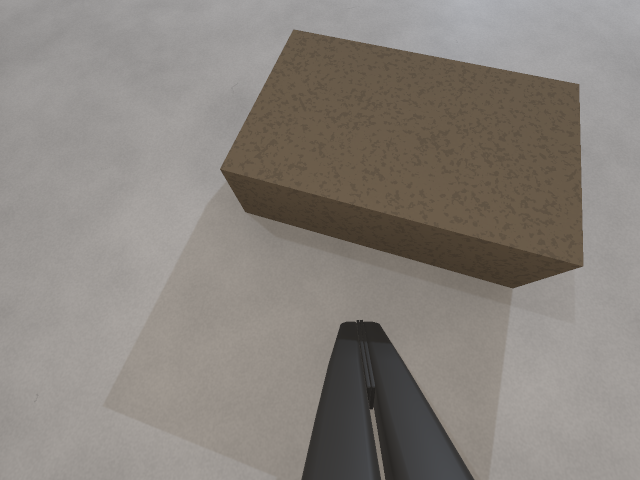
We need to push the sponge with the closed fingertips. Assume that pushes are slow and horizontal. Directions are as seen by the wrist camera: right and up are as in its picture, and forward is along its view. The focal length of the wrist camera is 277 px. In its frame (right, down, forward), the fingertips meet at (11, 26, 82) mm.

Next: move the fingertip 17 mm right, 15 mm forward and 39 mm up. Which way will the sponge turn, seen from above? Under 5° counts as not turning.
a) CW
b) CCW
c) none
b
